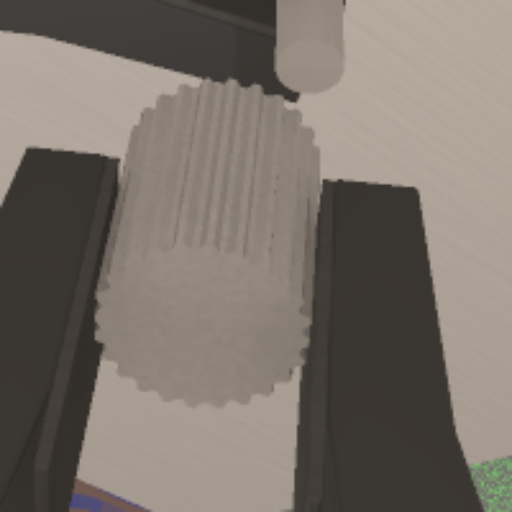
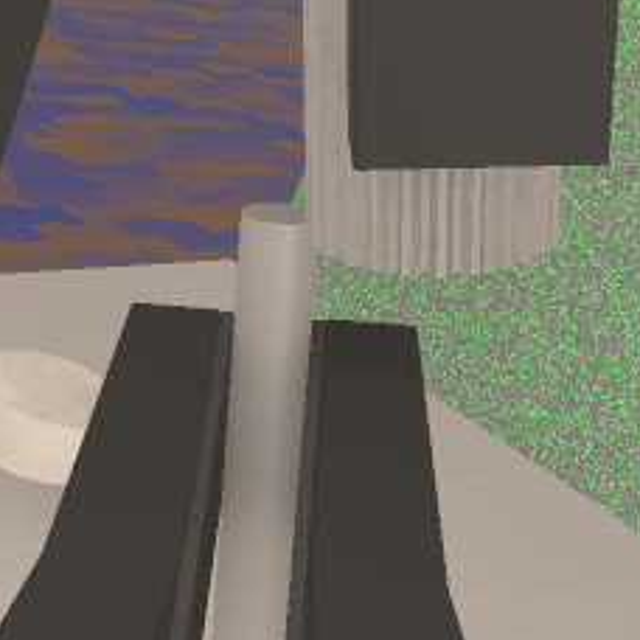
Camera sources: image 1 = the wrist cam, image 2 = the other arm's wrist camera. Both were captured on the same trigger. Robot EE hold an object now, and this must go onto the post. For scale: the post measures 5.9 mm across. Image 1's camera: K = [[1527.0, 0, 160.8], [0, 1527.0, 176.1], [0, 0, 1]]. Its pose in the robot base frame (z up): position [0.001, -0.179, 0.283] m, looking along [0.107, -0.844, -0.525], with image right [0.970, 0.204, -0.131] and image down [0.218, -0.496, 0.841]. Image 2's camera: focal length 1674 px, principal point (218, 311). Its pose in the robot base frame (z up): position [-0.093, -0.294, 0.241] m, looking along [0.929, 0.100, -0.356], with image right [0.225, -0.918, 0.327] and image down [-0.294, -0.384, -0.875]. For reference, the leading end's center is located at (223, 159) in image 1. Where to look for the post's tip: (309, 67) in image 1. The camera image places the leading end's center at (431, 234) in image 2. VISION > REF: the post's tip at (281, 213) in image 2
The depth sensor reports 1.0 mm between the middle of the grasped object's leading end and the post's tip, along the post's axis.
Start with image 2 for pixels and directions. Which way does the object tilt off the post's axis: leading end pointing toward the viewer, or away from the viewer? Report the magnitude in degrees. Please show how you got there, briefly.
Leading end at (431, 234)
10 mm back along its center line: (433, 94)
If it were straight, that would be at (446, 93)
The difference has a component of 1.5 px toward the viewer
At about 2.74 px/mm, that's 1.5 / 2.74 = 0.5 mm
Its back end leans asin(0.5 / 10) = 3° that way, so its leading end points away from the viewer
Answer: away, 3 degrees

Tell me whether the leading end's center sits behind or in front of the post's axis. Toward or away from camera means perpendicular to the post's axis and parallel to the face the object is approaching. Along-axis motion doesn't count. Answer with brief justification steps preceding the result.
Image 2: leading end at (431, 234), post at (281, 213)
Image 1: leading end at (223, 159), post at (309, 67)
Let g be the gap along the axis, d the offset away from image 2's camera, and s the offset to the right in image 2
s ≈ 10.9 mm
In image 2 it looks -0.7 mm out along the axis: 0.97 g + 0.26 d - 0.01 s = -0.7
In image 1 it looks -7.8 mm across the axis (right is positive): 0.98 d - 0.18 s = -7.8
Solving: g = 1.0 mm, d = -6.0 mm
Answer: in front
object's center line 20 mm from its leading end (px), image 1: (203, 306)
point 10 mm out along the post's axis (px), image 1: (310, 143)
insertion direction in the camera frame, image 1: [0.07, -0.67, 0.74]
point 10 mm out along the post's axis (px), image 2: (291, 79)
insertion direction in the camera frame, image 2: [-0.06, 0.95, 0.32]
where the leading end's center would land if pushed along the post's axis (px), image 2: (430, 248)
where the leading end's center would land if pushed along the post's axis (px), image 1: (224, 152)

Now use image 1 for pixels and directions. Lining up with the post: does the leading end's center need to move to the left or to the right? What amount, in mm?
right, 7.3 mm

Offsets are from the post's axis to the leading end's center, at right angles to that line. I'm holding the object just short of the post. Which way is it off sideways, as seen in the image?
Left.
